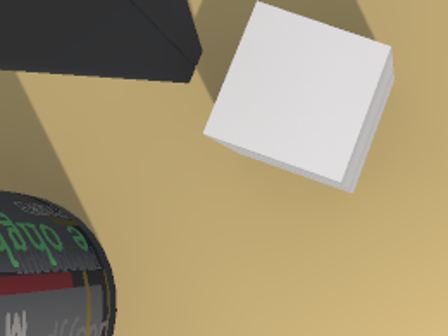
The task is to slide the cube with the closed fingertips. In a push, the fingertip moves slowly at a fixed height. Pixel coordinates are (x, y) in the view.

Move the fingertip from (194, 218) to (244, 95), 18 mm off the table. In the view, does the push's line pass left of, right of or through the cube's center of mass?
Left of it

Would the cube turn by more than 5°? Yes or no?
Yes
